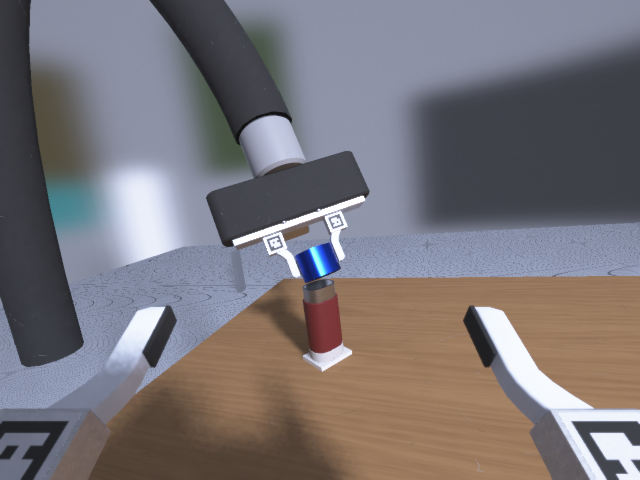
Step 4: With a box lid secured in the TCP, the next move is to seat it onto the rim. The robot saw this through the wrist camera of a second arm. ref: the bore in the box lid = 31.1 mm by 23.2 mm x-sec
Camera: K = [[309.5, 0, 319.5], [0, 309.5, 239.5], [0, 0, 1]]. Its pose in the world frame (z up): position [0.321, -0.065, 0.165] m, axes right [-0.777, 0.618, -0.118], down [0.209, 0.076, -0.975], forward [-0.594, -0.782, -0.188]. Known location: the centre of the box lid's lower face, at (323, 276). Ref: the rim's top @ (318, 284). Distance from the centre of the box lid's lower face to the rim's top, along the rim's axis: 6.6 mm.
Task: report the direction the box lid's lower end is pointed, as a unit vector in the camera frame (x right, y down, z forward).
[0.37, 0.91, -0.16]
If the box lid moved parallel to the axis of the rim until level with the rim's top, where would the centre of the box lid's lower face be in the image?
(324, 283)
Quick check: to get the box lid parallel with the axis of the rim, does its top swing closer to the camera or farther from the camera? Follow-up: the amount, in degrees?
Closer, 20.5 degrees
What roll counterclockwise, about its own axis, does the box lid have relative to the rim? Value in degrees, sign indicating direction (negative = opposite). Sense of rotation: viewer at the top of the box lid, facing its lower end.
-17.1
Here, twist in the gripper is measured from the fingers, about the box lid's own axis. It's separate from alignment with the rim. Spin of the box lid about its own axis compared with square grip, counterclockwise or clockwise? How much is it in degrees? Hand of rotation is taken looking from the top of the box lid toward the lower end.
Counterclockwise, 6.4 degrees
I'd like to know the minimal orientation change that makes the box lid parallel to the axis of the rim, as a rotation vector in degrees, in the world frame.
[-25, 0, 0]
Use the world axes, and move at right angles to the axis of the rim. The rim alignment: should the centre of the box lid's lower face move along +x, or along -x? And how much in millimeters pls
+x, 5 mm
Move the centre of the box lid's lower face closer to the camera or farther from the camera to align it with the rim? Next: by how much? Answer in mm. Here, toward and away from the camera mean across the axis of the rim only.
Hard to tell from this view: somewhere between 8 mm closer and 4 mm farther. A closer look or another angle would help.
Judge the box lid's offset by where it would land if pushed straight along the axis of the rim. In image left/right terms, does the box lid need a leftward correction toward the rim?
Yes
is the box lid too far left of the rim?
no
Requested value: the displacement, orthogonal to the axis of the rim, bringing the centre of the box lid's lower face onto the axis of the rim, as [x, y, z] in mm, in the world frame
[5.1, -1.8, 0.0]
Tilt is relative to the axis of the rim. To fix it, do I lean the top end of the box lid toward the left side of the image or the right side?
Right side
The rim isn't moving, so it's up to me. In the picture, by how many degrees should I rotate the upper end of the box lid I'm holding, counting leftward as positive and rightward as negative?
-14.9°
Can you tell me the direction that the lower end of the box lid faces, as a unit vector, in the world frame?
[-0.01, 0.43, -0.90]
